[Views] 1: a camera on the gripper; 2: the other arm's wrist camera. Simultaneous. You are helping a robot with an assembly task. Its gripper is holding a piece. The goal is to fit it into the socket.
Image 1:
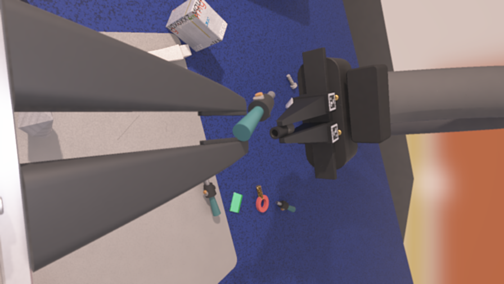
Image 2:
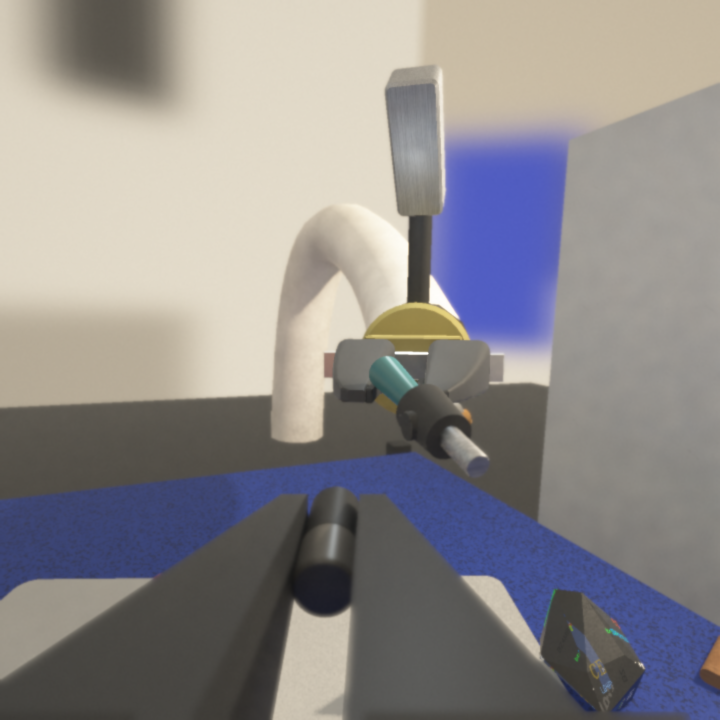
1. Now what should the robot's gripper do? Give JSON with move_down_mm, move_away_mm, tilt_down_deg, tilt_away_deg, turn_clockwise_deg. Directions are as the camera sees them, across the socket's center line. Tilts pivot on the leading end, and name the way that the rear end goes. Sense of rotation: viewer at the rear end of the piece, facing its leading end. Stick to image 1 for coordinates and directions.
{"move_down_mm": 27.7, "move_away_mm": 10.2, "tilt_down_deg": -20, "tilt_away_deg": 8, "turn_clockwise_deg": 0}
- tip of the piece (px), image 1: (271, 94)
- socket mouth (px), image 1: (274, 133)
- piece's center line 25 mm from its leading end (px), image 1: (259, 109)
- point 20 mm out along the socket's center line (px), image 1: (259, 139)
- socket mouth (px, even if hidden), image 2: (335, 509)
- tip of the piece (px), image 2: (478, 466)
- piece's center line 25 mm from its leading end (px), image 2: (425, 413)
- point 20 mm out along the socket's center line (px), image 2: (341, 469)
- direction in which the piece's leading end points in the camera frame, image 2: [0.32, 0.34, -0.88]
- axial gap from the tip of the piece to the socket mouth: 7 mm
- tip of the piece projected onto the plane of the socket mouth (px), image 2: (486, 480)
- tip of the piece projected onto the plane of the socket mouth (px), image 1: (276, 94)
